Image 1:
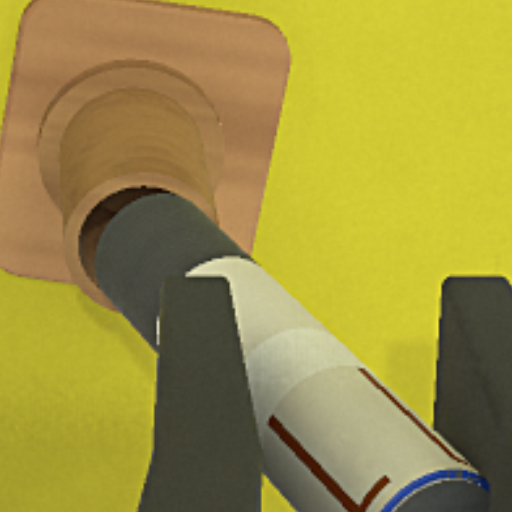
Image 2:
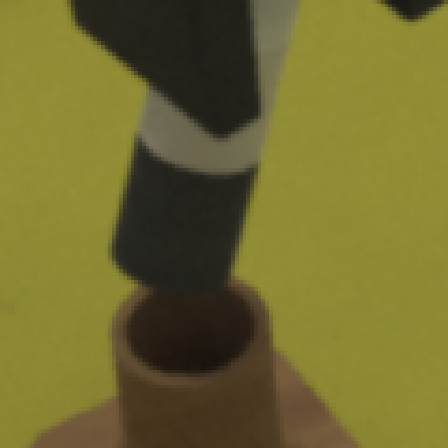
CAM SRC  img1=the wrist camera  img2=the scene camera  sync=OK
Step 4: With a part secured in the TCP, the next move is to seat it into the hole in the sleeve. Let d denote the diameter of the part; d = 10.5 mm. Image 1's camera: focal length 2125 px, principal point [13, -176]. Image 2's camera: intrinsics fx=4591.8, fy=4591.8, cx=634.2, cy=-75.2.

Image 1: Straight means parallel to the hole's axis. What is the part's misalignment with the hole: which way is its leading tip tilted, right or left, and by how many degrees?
Left, 21 degrees
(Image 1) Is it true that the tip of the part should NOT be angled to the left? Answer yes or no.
yes
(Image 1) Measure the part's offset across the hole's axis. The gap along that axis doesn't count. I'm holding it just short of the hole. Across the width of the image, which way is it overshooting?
To the right.
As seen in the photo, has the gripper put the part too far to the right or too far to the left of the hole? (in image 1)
It has put it too far to the right.
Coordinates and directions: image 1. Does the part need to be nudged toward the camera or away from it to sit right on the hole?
Away from it
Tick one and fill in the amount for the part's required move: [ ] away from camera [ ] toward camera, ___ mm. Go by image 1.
Away from camera, 2 mm
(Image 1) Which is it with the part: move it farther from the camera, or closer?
Move it farther from the camera, 2 mm.
